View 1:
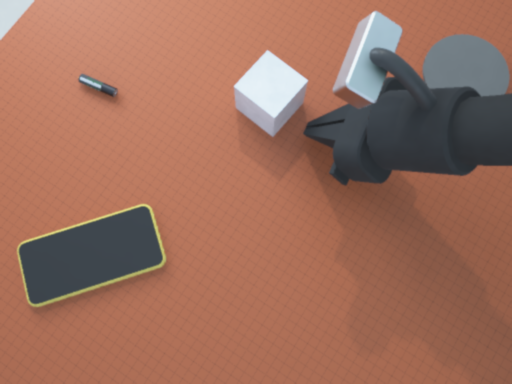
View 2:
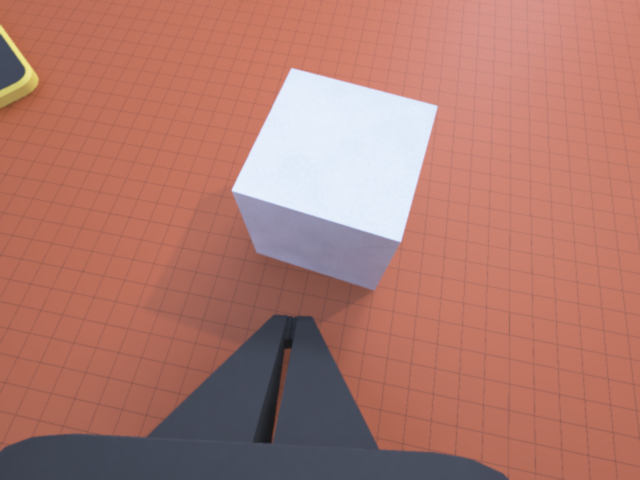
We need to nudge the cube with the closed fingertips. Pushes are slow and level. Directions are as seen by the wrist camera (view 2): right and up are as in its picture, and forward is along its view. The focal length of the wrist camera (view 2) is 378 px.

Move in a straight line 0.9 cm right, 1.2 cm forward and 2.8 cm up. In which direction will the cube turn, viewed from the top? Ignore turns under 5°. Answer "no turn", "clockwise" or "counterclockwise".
no turn

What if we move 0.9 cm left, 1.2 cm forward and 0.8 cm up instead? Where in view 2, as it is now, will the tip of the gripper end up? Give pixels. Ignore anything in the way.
(273, 295)

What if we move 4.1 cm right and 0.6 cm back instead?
(406, 324)

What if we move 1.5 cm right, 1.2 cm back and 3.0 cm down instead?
(333, 413)
